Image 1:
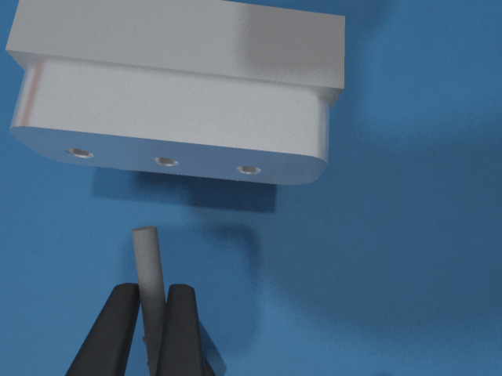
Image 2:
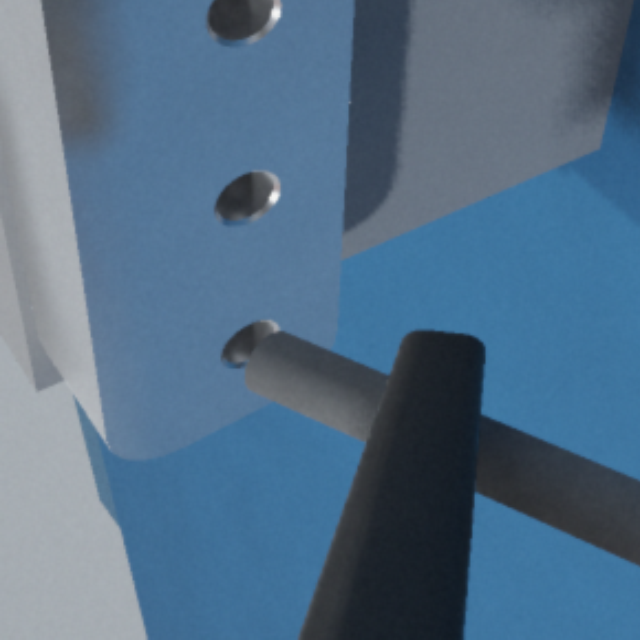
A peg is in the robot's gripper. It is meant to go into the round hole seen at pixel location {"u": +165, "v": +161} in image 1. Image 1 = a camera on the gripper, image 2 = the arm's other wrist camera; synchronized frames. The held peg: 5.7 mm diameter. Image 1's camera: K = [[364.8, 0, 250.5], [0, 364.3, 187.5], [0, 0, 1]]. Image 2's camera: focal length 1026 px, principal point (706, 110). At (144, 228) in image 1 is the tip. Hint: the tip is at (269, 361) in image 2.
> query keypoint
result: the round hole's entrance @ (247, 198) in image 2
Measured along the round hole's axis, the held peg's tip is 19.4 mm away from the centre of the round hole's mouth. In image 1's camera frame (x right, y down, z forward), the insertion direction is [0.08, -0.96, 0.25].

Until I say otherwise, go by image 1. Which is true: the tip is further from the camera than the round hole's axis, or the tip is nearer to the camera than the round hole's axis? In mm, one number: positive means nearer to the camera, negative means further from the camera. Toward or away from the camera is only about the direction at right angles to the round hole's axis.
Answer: 8
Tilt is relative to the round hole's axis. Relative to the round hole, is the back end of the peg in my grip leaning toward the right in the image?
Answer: Yes
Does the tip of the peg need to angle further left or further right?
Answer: Further right
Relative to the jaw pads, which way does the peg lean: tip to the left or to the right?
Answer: Left
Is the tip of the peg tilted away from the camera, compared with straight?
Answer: No
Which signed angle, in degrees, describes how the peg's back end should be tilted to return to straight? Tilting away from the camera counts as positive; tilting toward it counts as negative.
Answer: -15°
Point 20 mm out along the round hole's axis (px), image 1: (154, 235)
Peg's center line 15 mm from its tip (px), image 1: (152, 290)
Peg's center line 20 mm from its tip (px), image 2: (451, 440)
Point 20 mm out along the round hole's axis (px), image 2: (354, 318)
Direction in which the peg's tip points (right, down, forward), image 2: [-0.91, -0.25, 0.33]
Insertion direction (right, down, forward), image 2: [-0.71, -0.53, 0.46]
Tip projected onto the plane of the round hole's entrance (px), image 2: (168, 235)
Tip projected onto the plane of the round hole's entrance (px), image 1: (156, 151)
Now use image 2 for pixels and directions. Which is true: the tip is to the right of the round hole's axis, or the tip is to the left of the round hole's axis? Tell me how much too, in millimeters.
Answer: Left, 8 mm
